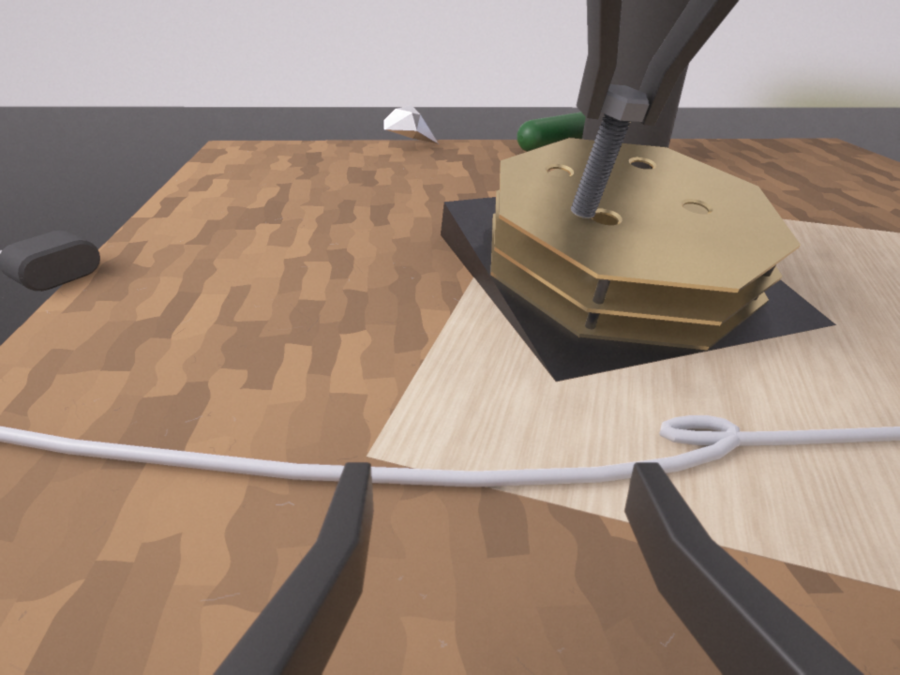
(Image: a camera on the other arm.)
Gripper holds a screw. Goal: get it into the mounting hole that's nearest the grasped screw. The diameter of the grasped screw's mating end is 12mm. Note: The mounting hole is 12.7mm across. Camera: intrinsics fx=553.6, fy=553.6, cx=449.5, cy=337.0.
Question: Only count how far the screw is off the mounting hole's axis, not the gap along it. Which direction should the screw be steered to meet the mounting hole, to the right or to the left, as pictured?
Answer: It should be steered to the right.
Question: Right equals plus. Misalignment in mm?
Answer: -11.1 mm
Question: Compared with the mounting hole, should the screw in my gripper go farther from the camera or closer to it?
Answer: It should go farther from the camera.
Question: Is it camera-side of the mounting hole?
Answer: Yes.
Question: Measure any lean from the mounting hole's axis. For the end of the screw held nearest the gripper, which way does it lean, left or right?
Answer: right
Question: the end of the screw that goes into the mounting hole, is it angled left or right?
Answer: left
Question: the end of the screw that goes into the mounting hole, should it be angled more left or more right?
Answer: right
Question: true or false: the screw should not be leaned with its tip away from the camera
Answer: false
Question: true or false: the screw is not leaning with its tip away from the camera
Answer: true
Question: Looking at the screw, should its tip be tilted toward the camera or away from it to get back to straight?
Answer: away
